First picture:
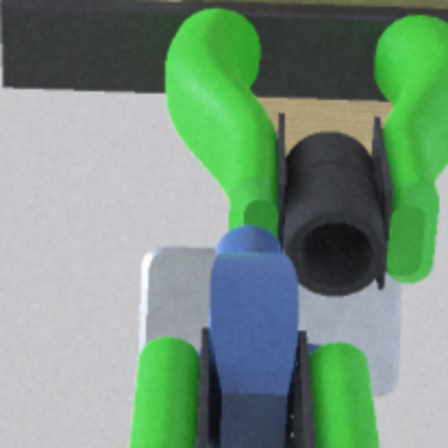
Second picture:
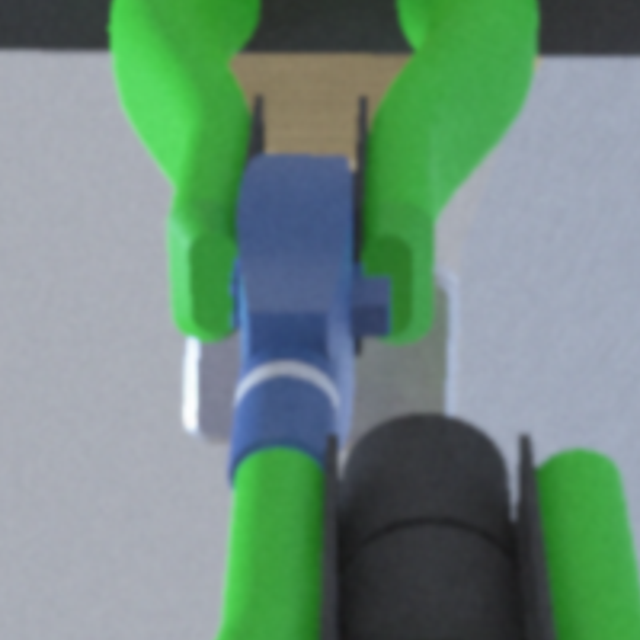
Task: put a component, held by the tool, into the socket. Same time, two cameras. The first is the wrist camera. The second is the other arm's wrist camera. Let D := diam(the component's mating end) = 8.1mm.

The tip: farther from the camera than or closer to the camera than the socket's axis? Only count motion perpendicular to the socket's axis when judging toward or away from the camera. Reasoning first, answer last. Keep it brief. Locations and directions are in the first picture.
Tip at [248, 251], socket at [335, 255]
Gap along the axis ≈ 0.6 mm
Pushed straight in, it lands at [248, 249]
Its miss has a component of 7.6 px closer to the camera
Scale that way ≈ 7.0 px/mm
Offset = 7.6 / 7.0 = 1.1 mm
Answer: closer
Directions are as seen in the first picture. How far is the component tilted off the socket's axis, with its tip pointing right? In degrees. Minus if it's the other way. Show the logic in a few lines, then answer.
Tip at [248, 251]
30 mm back along its center line: [251, 403]
If it were straight, that would be at [244, 395]
The difference has a component of 6.0 px right
At about 9.59 px/mm, that's 6.0 / 9.59 = 0.6 mm
Its back end leans asin(0.6 / 30) = 1° that way, so its tip points left
Answer: -1
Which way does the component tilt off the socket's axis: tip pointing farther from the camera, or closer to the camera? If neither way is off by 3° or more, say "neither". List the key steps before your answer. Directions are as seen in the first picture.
If it were straight, the component would be seen about 30° from end-on
It's seen about 32° from end-on
Its back end leans 32 - 30 = 2° farther from the camera, so its tip points closer to the camera
Answer: neither
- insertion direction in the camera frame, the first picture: [0.05, -0.42, 0.91]
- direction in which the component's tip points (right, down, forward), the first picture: [0.03, -0.45, 0.89]
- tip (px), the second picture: [280, 478]
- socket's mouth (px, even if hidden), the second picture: [424, 479]
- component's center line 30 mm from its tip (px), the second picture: [301, 267]
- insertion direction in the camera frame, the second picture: [0.00, 0.47, -0.88]
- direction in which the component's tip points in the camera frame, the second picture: [-0.02, 0.50, -0.87]
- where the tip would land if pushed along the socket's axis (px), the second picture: [280, 482]
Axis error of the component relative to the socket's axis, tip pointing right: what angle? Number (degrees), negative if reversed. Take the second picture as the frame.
-1
